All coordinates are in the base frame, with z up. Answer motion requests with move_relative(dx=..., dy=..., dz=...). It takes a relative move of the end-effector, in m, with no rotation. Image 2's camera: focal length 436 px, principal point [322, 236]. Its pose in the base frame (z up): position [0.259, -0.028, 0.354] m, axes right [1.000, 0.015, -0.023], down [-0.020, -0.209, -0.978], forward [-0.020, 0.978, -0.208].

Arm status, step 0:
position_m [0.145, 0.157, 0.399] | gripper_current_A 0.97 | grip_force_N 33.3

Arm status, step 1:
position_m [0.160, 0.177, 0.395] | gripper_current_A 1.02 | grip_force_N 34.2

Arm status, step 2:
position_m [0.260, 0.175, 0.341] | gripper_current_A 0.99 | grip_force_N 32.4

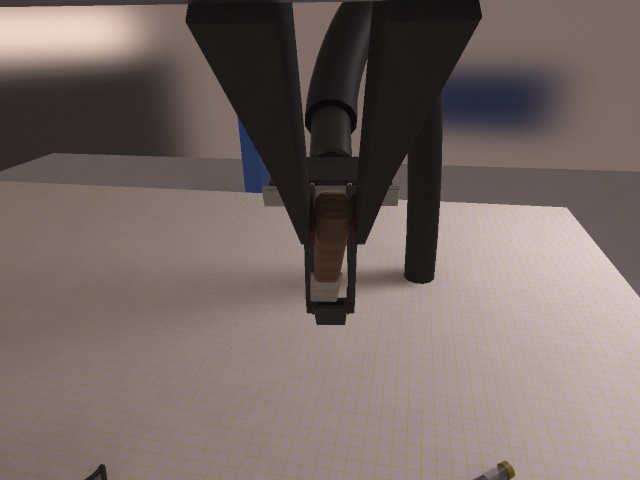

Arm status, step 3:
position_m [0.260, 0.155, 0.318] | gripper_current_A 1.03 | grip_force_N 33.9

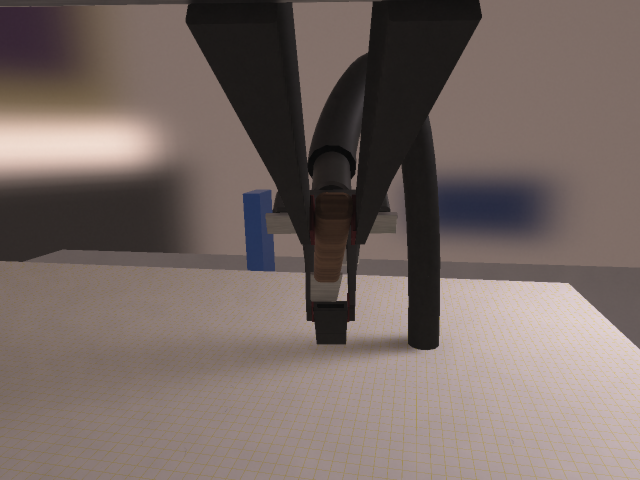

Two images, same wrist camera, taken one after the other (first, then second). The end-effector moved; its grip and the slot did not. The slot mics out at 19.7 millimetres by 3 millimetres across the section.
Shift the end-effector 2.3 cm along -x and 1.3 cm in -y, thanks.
move_relative(dx=-0.023, dy=-0.013, dz=0.000)
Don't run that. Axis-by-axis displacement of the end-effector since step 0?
[0.115, -0.002, -0.081]
